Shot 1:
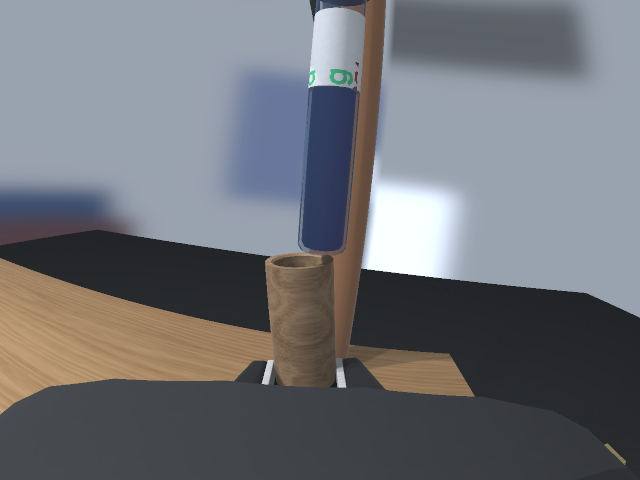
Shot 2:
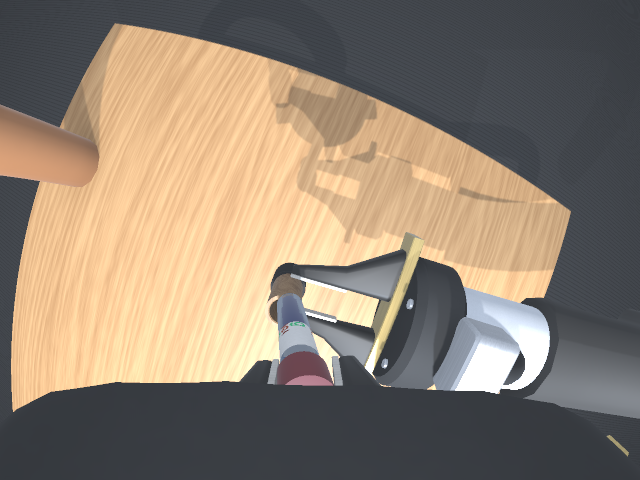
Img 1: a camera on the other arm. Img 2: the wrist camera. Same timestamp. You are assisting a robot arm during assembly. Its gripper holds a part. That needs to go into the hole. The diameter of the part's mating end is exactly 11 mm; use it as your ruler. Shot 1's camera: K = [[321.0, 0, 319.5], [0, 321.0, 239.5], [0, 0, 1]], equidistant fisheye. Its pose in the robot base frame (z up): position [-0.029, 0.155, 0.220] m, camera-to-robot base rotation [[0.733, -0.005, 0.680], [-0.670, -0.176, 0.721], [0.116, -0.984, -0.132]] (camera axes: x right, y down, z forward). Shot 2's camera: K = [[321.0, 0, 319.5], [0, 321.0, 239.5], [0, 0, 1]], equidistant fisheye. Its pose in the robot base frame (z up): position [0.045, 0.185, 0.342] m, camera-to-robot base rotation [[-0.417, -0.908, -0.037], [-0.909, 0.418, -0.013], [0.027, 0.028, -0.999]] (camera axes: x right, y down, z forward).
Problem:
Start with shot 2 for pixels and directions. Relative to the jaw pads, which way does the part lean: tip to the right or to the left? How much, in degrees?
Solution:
7 degrees left
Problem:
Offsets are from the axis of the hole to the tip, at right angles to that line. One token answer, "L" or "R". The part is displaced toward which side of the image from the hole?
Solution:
R
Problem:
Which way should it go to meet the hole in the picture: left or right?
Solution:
Left
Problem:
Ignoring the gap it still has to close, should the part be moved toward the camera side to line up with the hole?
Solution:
No
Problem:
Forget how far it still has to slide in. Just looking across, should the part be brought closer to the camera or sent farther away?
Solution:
farther away
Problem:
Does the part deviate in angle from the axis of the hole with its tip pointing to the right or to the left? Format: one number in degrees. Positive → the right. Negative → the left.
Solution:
-6
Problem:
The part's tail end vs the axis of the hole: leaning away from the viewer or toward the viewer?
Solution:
Toward
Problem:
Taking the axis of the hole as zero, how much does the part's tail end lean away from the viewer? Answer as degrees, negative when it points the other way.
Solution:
-6
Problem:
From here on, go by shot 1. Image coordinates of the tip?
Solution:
(321, 248)
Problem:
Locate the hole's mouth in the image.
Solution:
(299, 259)
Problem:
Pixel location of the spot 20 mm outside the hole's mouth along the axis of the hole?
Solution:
(295, 172)
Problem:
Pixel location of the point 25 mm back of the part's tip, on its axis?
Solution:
(330, 136)
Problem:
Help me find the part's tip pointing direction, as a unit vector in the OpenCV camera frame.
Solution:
[-0.08, 0.96, 0.27]
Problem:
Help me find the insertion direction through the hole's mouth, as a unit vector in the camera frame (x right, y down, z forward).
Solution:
[0.03, 0.98, 0.18]
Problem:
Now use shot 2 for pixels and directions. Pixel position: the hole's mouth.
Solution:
(283, 311)
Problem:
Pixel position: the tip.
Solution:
(289, 304)
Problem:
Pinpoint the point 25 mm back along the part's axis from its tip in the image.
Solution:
(293, 326)
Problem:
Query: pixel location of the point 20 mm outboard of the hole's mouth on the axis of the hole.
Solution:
(279, 332)
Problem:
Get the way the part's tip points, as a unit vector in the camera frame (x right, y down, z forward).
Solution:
[-0.14, -0.11, 0.98]
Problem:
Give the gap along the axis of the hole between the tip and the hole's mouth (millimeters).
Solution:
2.8
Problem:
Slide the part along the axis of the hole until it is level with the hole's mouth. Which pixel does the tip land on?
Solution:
(290, 302)
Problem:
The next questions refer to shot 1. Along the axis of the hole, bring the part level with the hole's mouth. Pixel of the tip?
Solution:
(322, 260)
